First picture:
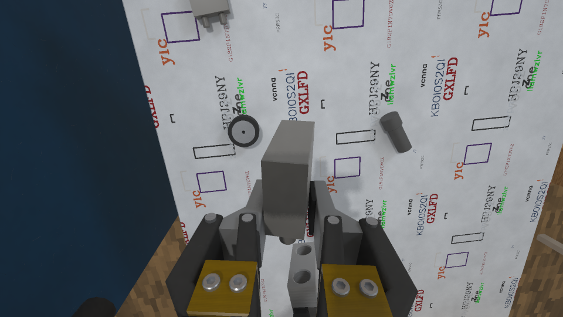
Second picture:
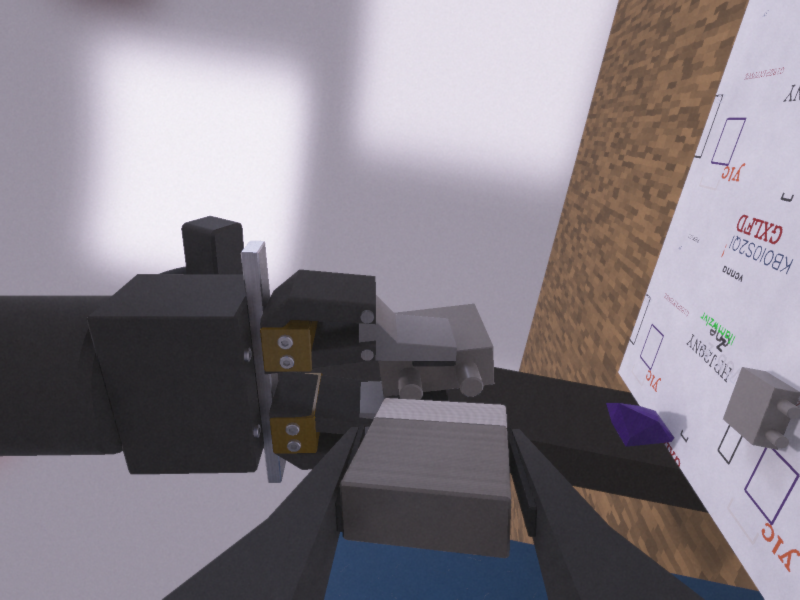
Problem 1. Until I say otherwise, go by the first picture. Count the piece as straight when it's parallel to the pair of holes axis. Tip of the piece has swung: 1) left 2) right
1

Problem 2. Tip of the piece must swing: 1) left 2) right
2

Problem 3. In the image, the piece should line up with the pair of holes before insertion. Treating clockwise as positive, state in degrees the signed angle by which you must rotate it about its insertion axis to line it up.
-4°

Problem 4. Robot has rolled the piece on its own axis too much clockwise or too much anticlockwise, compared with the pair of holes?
clockwise

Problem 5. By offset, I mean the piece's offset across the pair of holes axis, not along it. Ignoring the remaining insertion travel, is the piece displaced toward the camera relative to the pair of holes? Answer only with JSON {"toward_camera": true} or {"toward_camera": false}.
{"toward_camera": true}

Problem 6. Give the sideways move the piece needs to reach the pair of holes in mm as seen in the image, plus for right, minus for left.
+2.1 mm

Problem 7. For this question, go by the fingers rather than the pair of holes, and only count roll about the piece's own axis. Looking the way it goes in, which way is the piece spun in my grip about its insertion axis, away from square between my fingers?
Clockwise

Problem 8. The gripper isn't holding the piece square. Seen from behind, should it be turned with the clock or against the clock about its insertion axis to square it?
It should be turned against the clock.

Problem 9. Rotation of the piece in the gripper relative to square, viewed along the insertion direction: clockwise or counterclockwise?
Clockwise

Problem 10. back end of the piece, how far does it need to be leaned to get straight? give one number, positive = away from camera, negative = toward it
+16°

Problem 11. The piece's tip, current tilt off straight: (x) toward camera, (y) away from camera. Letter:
y
